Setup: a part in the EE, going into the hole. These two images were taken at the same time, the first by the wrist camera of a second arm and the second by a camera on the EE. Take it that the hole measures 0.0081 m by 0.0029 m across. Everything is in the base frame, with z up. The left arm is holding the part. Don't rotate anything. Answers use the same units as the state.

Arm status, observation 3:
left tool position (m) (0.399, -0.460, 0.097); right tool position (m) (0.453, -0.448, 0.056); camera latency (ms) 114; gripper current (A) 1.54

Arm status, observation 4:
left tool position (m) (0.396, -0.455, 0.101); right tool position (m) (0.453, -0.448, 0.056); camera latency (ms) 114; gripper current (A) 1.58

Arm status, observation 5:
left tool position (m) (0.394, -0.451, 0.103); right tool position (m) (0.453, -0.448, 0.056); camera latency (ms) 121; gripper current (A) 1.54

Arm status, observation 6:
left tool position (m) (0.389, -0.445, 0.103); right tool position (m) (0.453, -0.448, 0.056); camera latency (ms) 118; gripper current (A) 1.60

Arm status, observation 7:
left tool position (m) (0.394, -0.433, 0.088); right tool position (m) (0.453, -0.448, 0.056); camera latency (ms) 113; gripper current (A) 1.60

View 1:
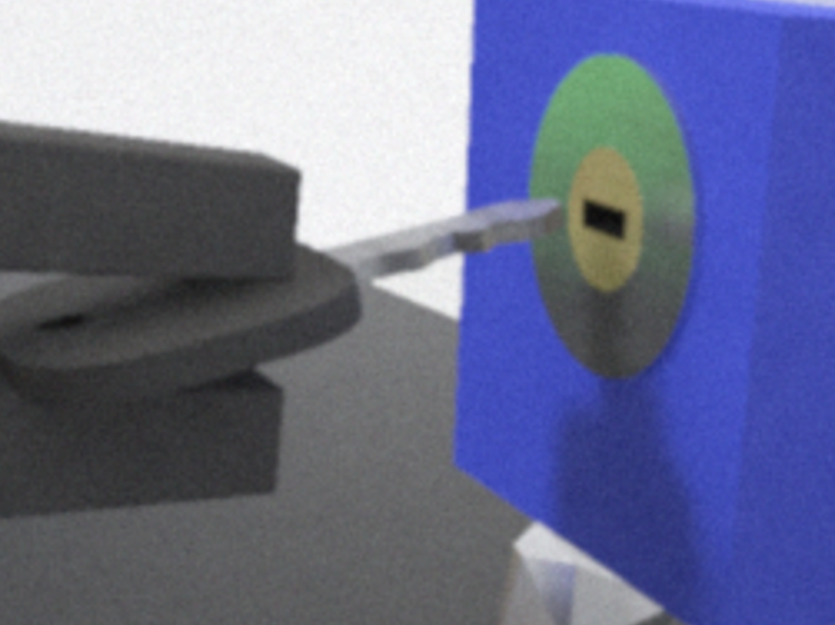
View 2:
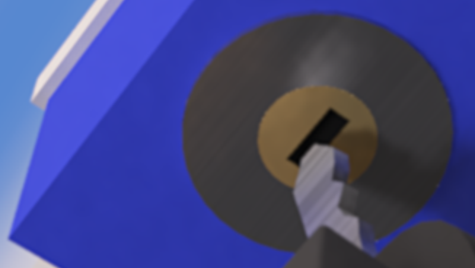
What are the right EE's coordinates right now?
(0.453, -0.448, 0.056)

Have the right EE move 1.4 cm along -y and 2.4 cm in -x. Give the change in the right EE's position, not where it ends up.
(-0.024, -0.014, 0.000)
